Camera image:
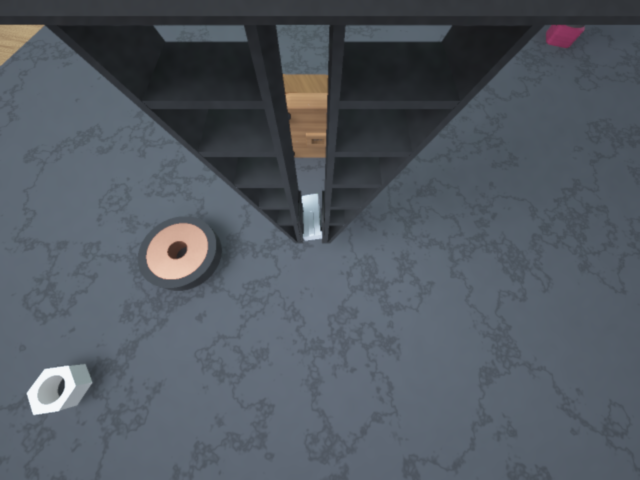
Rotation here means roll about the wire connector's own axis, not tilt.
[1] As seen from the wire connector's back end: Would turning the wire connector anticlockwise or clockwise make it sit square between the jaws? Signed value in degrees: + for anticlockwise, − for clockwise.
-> -12
